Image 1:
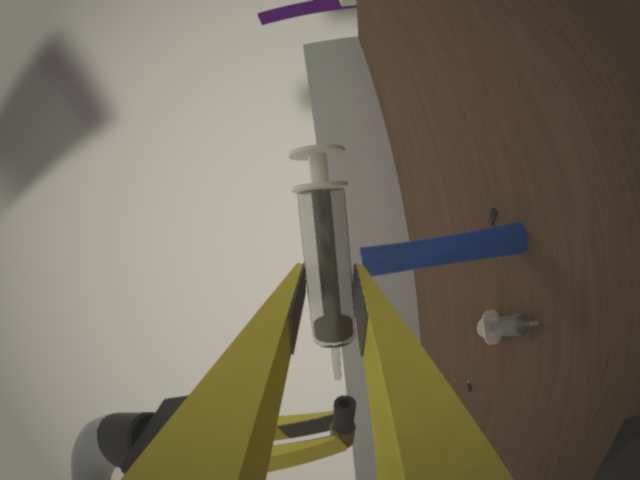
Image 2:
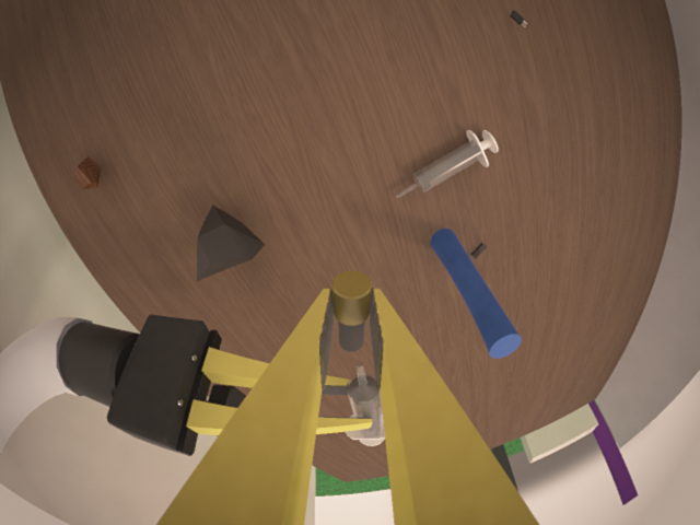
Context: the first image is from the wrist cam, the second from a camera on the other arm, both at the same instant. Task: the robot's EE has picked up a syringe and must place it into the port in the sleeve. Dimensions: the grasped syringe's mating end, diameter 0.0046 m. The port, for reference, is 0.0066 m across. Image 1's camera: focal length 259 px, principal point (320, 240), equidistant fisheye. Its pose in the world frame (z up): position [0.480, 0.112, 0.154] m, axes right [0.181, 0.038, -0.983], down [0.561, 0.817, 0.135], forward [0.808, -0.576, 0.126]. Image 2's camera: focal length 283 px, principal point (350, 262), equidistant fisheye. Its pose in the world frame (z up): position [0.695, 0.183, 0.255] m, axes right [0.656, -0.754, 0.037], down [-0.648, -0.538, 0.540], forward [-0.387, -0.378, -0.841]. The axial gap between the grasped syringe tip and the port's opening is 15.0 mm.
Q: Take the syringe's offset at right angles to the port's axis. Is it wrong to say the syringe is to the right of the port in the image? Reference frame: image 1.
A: Yes
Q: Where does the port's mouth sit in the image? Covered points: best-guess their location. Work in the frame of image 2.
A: (351, 341)
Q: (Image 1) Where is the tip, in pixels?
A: (337, 378)
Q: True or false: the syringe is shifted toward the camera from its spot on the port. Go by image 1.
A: False
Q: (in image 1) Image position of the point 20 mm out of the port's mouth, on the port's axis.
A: (347, 377)
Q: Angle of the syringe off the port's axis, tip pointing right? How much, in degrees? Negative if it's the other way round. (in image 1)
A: 6
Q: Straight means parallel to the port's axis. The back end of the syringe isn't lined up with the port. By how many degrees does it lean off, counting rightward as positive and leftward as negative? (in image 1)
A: -6°
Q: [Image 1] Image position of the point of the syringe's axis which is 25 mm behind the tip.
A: (334, 335)
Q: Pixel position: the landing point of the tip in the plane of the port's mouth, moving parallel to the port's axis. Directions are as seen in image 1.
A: (337, 397)
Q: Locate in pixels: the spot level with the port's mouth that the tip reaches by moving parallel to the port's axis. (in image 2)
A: (360, 348)
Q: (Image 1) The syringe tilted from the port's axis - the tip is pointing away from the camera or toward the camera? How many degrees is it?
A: 7° toward
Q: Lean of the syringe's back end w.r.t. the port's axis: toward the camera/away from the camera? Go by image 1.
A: Away
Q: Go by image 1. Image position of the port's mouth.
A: (345, 403)
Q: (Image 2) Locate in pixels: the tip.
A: (359, 363)
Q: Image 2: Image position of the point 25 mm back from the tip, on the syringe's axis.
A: (363, 387)
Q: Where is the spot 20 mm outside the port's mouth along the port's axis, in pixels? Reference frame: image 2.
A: (351, 361)
